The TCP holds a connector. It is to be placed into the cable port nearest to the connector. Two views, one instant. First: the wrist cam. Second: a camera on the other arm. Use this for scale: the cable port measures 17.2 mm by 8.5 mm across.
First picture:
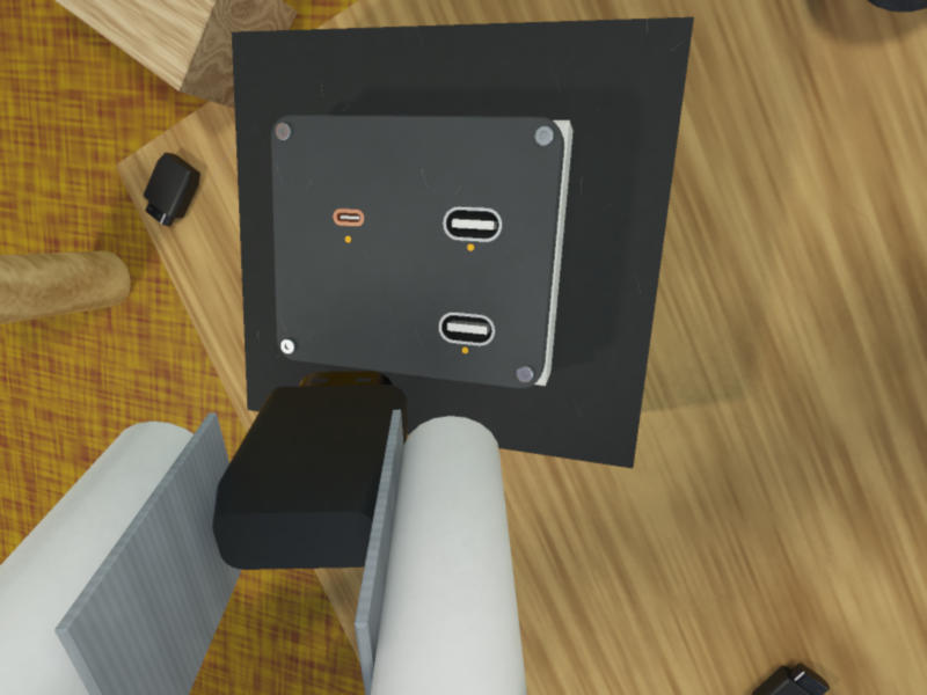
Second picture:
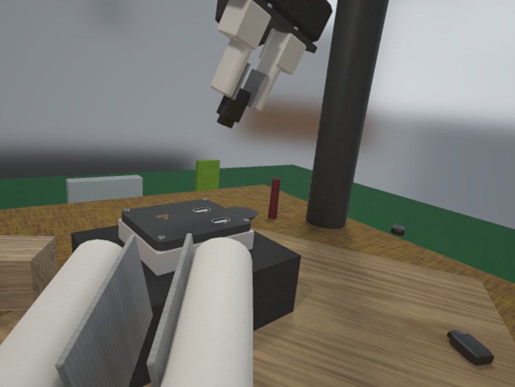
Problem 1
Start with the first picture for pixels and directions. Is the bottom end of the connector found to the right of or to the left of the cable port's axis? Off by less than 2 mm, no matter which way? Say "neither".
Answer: neither

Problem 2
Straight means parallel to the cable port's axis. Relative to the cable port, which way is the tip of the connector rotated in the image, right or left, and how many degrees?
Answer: Left, 15 degrees

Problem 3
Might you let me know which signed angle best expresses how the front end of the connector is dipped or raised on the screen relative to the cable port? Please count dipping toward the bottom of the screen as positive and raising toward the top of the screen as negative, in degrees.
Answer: -15°

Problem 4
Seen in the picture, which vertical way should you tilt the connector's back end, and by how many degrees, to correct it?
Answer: Up, 15°

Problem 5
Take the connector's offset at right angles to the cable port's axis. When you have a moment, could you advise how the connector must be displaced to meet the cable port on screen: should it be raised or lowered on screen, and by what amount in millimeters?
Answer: Lowered, 4.7 mm
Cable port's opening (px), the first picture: [466, 329]
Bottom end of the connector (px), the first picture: [347, 389]
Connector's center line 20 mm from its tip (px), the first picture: [322, 464]
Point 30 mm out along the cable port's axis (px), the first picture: [439, 348]
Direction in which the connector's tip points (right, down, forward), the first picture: [-0.01, -0.46, 0.89]
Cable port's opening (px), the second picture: [220, 220]
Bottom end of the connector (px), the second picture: [224, 125]
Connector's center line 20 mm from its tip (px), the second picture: [234, 103]
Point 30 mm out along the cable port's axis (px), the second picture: [222, 189]
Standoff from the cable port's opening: 86.6 mm
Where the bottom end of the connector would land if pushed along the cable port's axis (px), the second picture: [218, 218]
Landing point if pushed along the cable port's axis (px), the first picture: [468, 314]

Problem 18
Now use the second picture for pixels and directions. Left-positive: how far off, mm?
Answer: 2.6 mm

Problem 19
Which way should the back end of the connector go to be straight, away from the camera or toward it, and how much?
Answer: Away from the camera, 2 degrees.
